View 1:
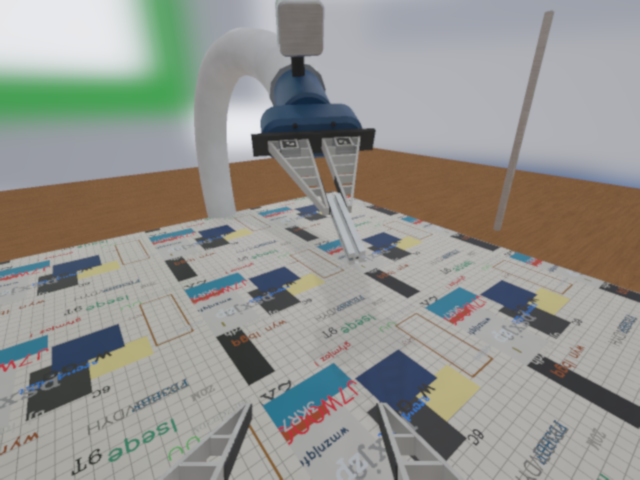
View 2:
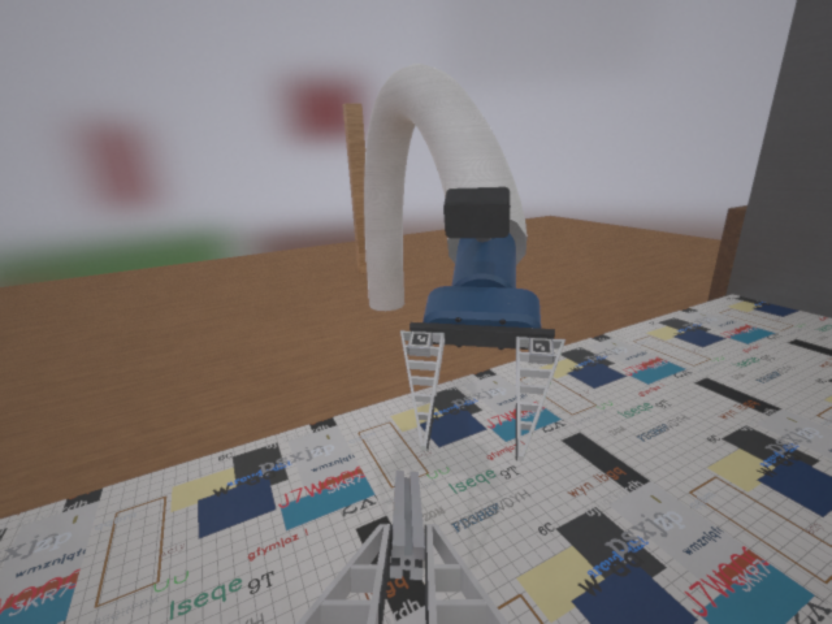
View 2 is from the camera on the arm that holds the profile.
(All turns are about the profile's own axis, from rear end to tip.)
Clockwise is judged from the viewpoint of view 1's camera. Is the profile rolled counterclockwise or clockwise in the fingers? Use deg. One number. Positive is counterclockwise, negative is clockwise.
5.9
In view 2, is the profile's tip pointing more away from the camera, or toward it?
Away
